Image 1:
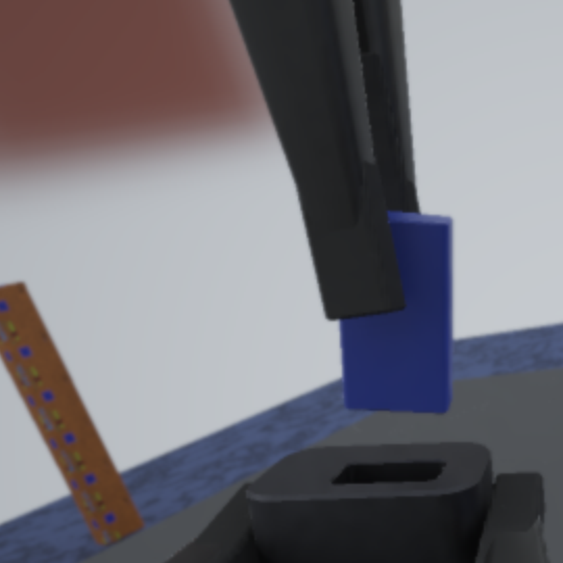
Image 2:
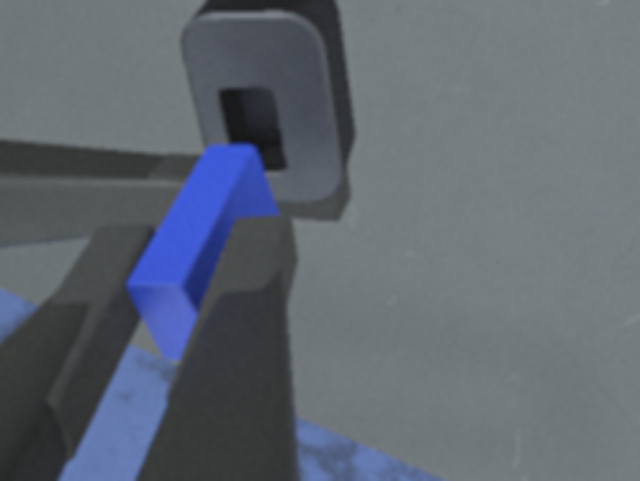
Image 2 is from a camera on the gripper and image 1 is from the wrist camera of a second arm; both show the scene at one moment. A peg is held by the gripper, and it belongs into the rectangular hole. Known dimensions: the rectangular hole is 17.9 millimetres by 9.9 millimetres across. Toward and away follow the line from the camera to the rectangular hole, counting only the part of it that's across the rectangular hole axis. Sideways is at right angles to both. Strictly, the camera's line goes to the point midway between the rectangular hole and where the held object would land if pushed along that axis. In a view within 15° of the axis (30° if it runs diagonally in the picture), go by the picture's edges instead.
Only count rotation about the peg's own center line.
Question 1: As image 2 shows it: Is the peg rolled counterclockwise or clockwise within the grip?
Counterclockwise
